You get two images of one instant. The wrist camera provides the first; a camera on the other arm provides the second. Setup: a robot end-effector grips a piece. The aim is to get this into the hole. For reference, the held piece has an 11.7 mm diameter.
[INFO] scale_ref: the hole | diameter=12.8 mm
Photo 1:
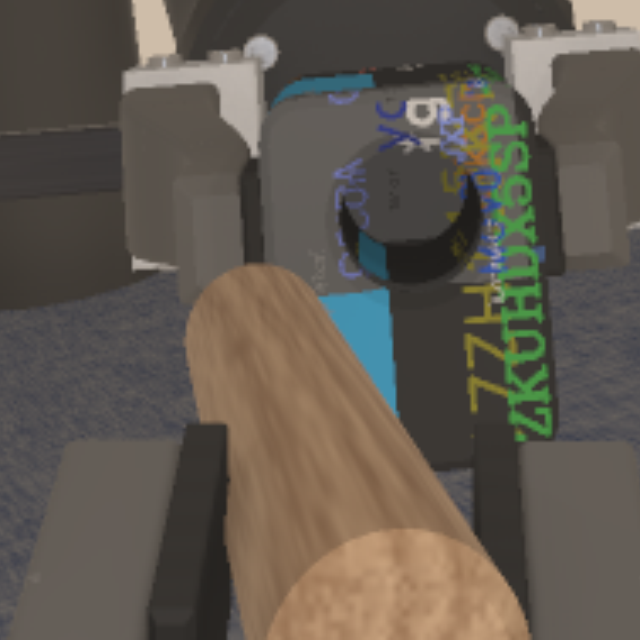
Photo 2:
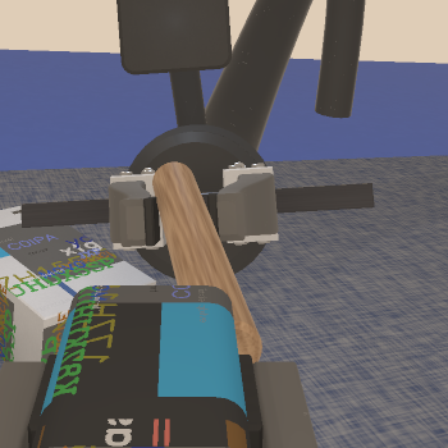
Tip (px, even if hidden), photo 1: x=255, y=335
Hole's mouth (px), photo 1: x=411, y=220
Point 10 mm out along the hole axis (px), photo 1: x=415, y=237
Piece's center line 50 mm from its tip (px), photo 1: x=324, y=499
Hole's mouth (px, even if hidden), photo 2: x=147, y=347
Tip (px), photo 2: x=230, y=354
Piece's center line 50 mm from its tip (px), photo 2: x=187, y=225
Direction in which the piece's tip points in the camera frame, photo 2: [0.13, 0.22, -0.97]
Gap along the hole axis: 8.3 mm
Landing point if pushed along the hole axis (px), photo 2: x=233, y=386
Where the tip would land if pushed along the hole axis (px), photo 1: x=261, y=316

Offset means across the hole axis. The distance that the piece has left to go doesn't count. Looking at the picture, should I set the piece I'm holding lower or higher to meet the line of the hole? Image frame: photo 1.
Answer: higher

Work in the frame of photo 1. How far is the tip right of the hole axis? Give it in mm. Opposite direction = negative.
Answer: -13.1

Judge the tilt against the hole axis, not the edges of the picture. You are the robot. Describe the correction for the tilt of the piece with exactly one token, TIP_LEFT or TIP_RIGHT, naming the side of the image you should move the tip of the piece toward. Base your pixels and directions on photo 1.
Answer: TIP_RIGHT

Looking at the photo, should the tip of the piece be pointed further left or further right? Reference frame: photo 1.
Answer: It should be pointed further right.

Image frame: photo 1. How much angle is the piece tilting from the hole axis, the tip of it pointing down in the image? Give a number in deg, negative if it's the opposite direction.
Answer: 1

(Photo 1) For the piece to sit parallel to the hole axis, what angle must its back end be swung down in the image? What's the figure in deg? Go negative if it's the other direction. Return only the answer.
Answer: 1
